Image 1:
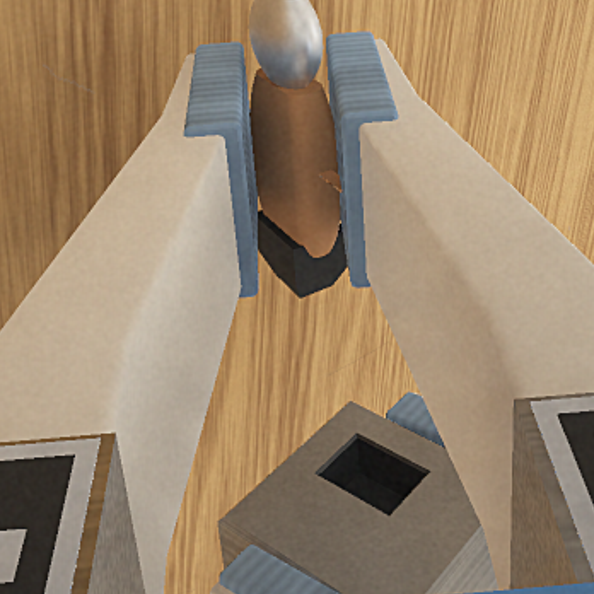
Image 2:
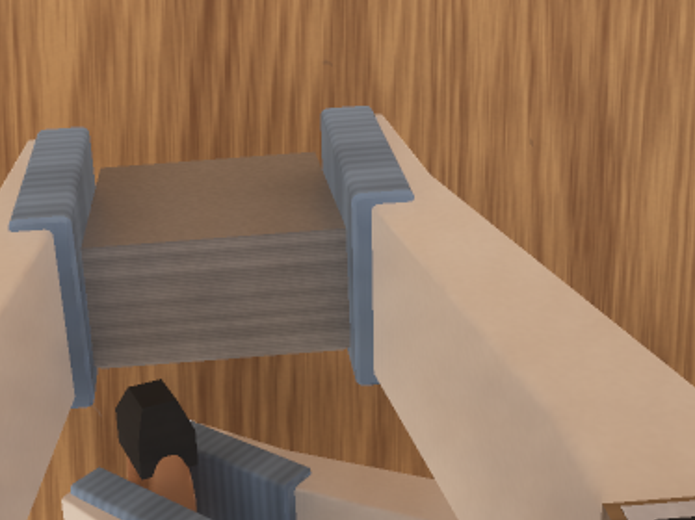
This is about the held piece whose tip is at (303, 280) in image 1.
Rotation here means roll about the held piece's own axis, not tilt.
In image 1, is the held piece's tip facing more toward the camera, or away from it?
Away

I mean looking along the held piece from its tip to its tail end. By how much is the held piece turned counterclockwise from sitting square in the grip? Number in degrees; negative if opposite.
-28

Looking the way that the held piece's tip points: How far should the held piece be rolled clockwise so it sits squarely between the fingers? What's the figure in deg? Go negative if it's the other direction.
28
